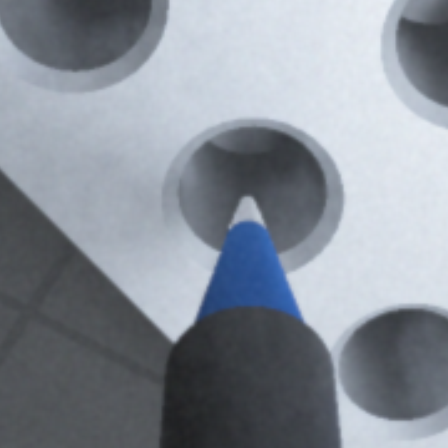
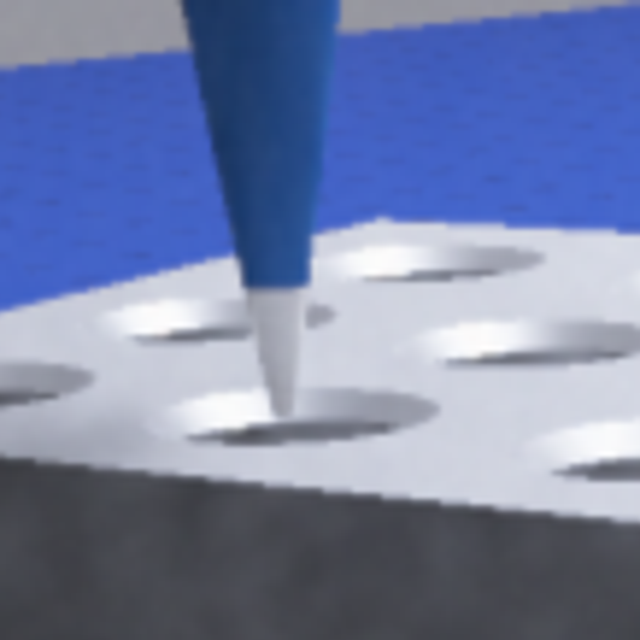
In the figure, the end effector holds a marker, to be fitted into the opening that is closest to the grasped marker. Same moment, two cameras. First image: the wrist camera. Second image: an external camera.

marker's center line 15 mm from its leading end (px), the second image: (272, 206)
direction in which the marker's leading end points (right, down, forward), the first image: [0.01, -0.59, 0.81]
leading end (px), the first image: (247, 202)
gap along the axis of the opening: 0.2 mm
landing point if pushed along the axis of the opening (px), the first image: (247, 201)
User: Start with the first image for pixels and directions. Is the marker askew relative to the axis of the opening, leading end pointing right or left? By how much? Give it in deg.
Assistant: 0°
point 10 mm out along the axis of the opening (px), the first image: (254, 240)
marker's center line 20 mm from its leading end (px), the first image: (248, 286)
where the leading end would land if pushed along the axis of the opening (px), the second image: (282, 416)
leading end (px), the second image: (282, 414)
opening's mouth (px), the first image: (253, 201)
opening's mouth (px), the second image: (291, 415)
